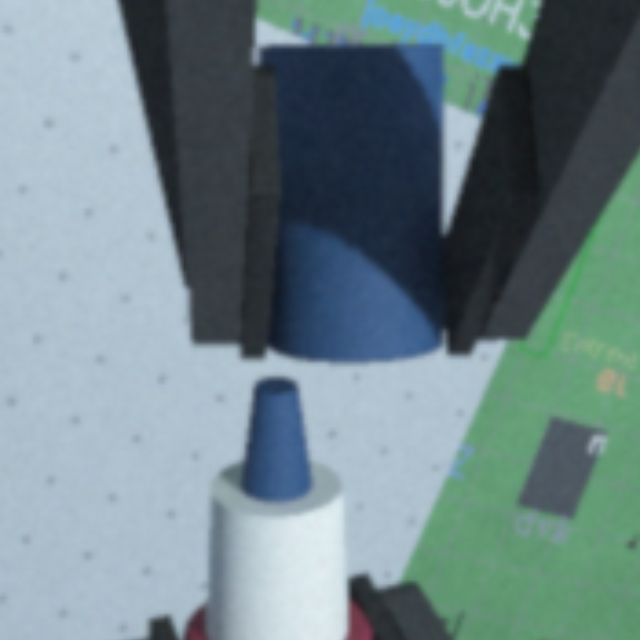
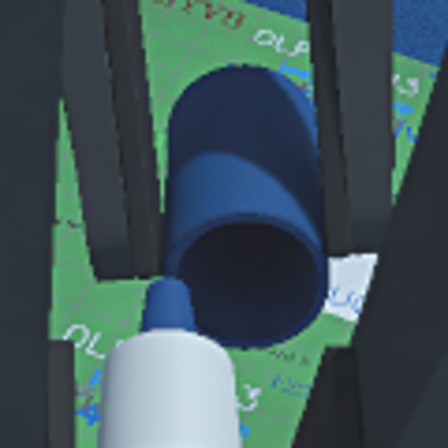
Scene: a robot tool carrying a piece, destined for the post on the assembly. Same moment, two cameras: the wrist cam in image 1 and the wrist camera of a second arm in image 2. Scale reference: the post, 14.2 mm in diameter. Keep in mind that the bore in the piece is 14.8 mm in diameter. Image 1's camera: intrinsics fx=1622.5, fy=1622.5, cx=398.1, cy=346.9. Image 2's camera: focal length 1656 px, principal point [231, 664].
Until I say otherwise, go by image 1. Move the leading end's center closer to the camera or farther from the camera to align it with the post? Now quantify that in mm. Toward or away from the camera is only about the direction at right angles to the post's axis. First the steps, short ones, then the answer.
Image 1: leading end at [355, 345], post at [276, 385]
Image 2: leading end at [246, 283], post at [167, 292]
Let g be the gap along the axis, d the offset away from image 1's camera, and s the offset to the right in image 1
s ≈ 7.5 mm
In image 1 it looks 3.8 mm out along the axis: 0.91 g + 0.41 d - 0.01 s = 3.8
In image 2 it looks 0.9 mm out along the axis: 0.73 g - 0.67 d + 0.15 s = 0.9
Solving: g = 2.8 mm, d = 3.3 mm
Answer: 3.3 mm closer
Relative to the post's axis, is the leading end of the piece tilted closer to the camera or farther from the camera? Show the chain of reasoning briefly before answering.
If it were straight, the piece would be seen about 67° from end-on
It's seen about 78° from end-on
Its tail end leans 78 - 67 = 11° farther from the camera, so its leading end points closer to the camera
Answer: Closer
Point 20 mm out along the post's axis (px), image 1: [274, 181]
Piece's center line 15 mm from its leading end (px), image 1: [353, 188]
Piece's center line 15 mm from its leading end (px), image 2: [244, 201]
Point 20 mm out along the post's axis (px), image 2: [166, 152]
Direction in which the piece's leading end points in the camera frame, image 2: [0.01, 0.75, -0.67]
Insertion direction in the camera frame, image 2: [0.03, 0.86, -0.51]
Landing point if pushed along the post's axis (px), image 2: [247, 304]
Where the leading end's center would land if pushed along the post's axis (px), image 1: [355, 371]
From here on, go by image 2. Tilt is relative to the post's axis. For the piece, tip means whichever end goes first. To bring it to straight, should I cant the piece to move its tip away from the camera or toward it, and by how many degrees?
Tip away from the camera, 11°
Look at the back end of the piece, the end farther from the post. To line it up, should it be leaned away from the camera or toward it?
Toward it
